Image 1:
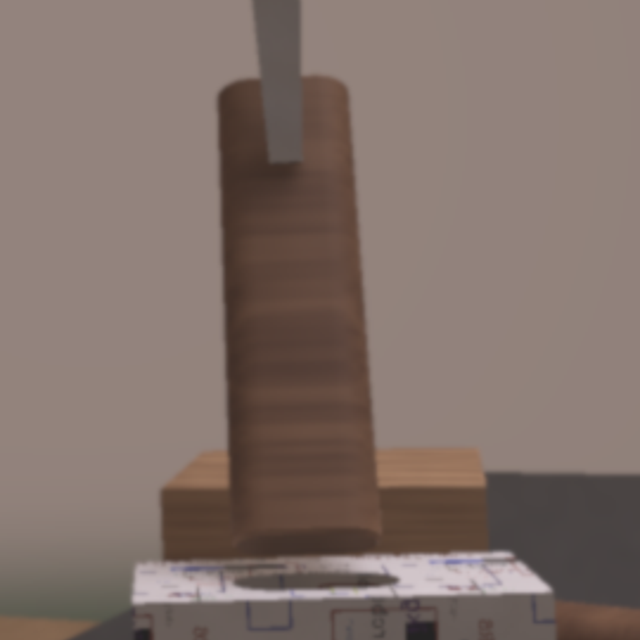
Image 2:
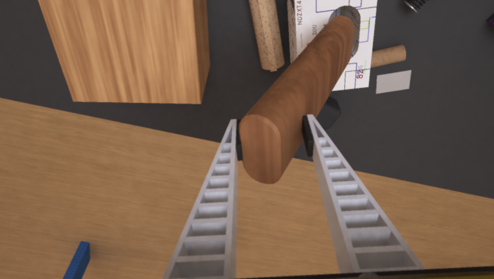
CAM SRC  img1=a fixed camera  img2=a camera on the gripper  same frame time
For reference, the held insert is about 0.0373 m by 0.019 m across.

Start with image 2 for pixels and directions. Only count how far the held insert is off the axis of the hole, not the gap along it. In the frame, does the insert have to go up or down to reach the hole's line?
It has to go up in the frame.
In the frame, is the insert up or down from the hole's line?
It's down from the line in the frame.
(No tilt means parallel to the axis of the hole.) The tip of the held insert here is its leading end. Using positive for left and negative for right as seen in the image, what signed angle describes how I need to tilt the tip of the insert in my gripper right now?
27°
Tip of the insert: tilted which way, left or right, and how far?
27° to the right
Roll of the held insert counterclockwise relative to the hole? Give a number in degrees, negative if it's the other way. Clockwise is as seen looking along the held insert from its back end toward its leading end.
-4
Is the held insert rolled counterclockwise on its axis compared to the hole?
no
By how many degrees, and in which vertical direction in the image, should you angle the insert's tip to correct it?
2° down
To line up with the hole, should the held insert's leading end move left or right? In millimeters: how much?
5 mm right
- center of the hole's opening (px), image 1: (315, 581)
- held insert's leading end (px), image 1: (306, 545)
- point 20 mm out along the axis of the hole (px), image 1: (312, 498)
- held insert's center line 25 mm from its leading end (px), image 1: (301, 449)
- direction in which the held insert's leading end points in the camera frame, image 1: [-0.01, 0.86, -0.51]
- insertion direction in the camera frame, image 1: [0.03, 1.00, -0.07]
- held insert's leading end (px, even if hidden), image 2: (339, 42)
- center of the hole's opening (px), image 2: (343, 35)
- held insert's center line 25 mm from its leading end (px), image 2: (329, 55)
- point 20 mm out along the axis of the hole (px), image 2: (350, 45)
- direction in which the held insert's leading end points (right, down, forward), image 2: [0.44, -0.57, 0.70]
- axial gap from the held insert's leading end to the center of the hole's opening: 8 mm
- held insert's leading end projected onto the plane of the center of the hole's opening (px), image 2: (336, 38)
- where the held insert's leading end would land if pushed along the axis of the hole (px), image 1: (307, 577)
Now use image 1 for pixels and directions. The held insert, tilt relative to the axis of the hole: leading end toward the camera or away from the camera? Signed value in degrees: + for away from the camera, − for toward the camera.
-27
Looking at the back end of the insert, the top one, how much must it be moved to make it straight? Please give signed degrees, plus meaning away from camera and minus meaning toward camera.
-27°
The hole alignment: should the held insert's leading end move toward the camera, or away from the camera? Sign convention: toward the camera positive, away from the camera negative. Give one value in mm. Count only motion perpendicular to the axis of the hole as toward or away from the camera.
5
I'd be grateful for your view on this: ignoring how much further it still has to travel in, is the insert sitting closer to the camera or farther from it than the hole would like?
farther
